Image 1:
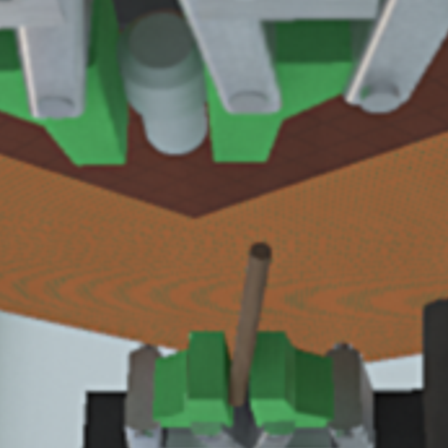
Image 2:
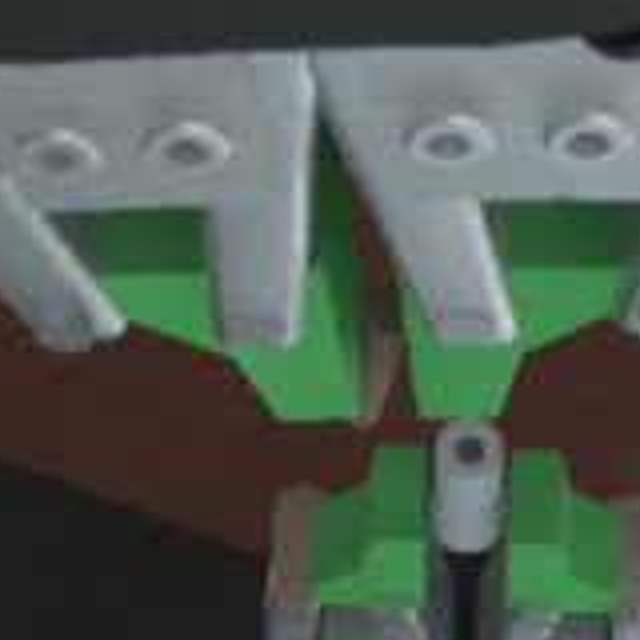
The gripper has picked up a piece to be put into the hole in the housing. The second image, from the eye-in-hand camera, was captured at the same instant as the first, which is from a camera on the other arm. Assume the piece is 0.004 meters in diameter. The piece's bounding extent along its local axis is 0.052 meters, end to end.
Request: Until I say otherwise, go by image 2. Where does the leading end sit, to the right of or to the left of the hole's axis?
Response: left
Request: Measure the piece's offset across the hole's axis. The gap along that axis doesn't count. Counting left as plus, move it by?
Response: -13.2 mm
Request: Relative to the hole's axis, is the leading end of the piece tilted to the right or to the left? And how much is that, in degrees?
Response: left, 4.9 degrees
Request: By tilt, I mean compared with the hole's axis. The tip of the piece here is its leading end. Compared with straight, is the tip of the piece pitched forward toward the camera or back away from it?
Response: The tip is pitched back away from the camera.
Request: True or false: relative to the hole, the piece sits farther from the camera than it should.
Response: False
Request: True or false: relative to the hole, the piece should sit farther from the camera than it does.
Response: True
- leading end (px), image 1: (260, 250)
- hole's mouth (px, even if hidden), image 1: (176, 125)
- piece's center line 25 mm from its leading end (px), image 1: (247, 331)
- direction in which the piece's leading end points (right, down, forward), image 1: [0.11, -0.65, -0.75]
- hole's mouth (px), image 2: (469, 447)
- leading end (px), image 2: (362, 411)
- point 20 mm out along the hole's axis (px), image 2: (471, 374)
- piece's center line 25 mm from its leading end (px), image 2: (373, 371)
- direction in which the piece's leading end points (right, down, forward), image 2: [-0.19, 0.10, 0.98]
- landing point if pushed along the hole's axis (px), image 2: (374, 511)
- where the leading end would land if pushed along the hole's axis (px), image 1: (260, 186)
